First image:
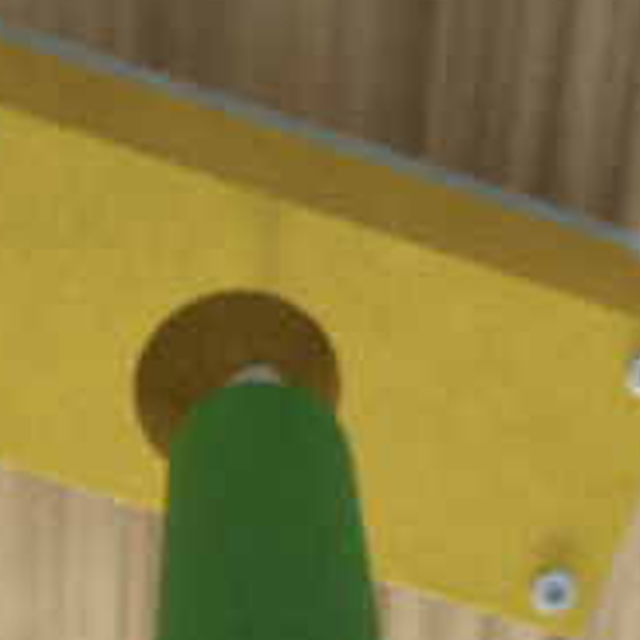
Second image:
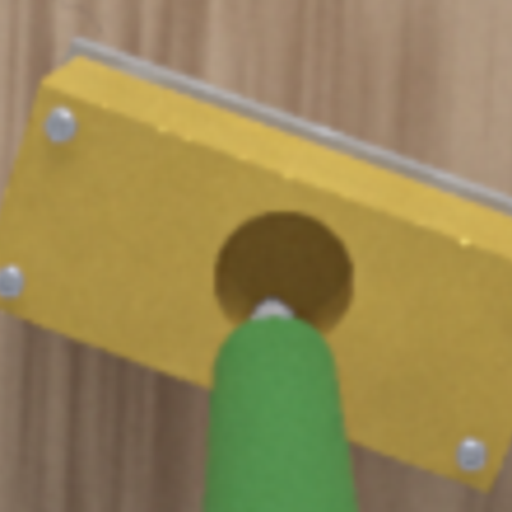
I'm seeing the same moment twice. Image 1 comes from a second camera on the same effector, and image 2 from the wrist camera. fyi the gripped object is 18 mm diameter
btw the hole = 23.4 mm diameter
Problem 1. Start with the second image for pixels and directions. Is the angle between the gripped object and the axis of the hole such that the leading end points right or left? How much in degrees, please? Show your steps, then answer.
Leading end at (271, 302)
50 mm back along its center line: (276, 418)
If it were straight, that would be at (249, 403)
The difference has a component of 29.2 px right
At about 7.49 px/mm, that's 29.2 / 7.49 = 3.9 mm
Its tail end leans asin(3.9 / 50) = 4° that way, so its leading end points left
So: left, 4°

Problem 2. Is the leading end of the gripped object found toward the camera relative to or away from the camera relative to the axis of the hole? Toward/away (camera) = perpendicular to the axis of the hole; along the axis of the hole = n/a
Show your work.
The second image: leading end at (271, 302), hole at (283, 280)
The first image: leading end at (255, 365), hole at (237, 389)
Let g be the gap along the axis, d the offset away from the second image's camera, and s the offset to the right in the second image
s ≈ -1.2 mm
In the second image it looks 4.0 mm out along the axis: 0.26 g + 0.97 d + 0.01 s = 4.0
In the first image it looks -2.1 mm out along the axis: 0.35 g - 0.86 d - 0.37 s = -2.1
Solving: g = 1.7 mm, d = 3.7 mm
So: away

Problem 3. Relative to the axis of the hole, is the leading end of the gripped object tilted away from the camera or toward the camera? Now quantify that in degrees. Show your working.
Leading end at (271, 302)
50 mm back along its center line: (276, 418)
If it were straight, that would be at (249, 403)
The difference has a component of 8.8 px away from the camera
At about 7.13 px/mm, that's 8.8 / 7.13 = 1.2 mm
Its tail end leans asin(1.2 / 50) = 1° that way, so its leading end points toward the camera
So: toward, 1°

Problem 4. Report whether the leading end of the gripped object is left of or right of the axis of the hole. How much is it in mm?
left, 1.2 mm

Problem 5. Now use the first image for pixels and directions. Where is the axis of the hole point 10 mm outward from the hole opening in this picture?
(244, 421)

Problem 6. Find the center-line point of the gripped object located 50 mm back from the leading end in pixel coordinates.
(262, 529)

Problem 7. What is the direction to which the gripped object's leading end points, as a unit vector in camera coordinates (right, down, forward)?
[0.02, -0.27, 0.96]

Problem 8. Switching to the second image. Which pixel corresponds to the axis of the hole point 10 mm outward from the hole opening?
(280, 296)

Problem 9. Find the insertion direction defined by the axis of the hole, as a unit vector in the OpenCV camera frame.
[0.10, -0.23, 0.97]

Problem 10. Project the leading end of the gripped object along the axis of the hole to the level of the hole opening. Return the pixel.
(272, 299)

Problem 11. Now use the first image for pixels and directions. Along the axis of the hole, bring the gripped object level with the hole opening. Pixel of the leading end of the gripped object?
(254, 360)

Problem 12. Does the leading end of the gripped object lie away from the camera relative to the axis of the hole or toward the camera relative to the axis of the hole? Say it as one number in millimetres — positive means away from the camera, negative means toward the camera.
-2.9
